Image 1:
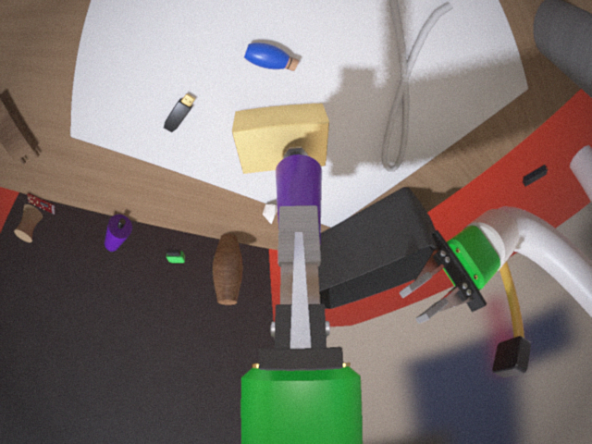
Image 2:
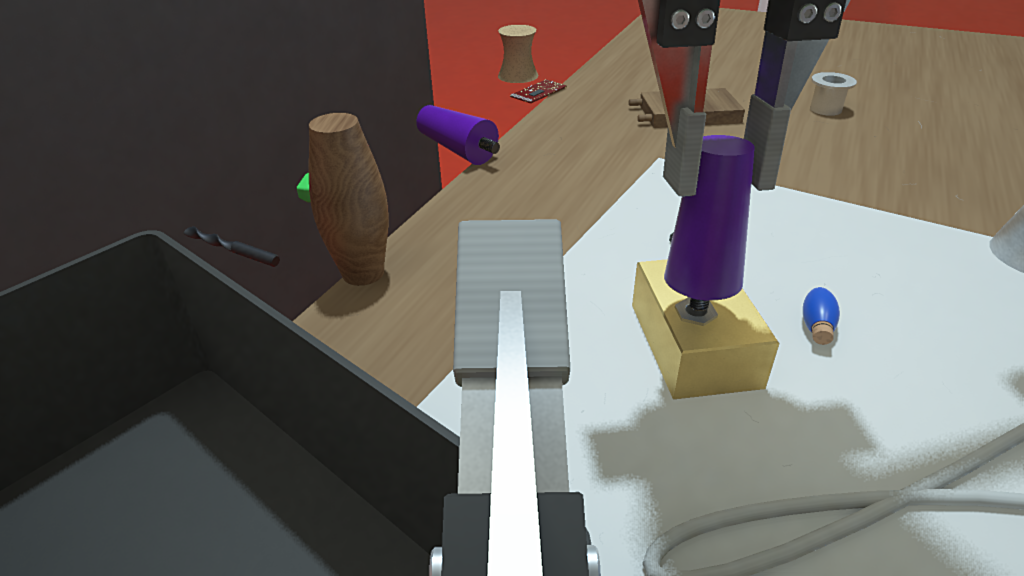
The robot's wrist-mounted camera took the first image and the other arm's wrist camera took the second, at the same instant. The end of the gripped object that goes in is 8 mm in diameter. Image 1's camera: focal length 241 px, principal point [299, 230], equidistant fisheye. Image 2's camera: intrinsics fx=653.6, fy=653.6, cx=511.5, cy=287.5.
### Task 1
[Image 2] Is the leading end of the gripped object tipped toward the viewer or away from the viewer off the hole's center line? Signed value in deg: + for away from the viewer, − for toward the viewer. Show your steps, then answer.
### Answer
If it were straight, the gripped object would be seen about 52° from end-on
It's seen about 57° from end-on
Its back end leans 57 - 52 = 5° away from the viewer, so its leading end points toward the viewer
Final answer: -5

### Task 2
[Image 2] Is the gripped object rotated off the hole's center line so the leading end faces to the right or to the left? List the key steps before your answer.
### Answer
Leading end at [698, 306]
50 mm back along its center line: [715, 195]
If it were straight, that would be at [719, 201]
The difference has a component of 4.7 px to the left
At about 2.8 px/mm, that's 4.7 / 2.8 = 1.7 mm
Its back end leans asin(1.7 / 50) = 2° that way, so its leading end points to the right
Final answer: Right

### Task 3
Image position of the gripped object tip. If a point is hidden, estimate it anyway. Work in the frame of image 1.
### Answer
[298, 159]

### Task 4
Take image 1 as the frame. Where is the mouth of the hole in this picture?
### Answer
[295, 156]

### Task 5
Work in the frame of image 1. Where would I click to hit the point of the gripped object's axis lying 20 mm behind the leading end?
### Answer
[298, 180]

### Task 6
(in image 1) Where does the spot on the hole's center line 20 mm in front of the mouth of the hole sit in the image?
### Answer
[298, 176]

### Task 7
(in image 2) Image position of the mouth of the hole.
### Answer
[696, 309]

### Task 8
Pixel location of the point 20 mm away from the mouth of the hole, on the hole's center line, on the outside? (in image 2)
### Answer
[703, 271]

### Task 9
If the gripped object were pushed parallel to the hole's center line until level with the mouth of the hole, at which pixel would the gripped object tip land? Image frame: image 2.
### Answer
[697, 312]

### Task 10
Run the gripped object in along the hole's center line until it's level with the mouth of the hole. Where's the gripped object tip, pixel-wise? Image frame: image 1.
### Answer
[298, 156]
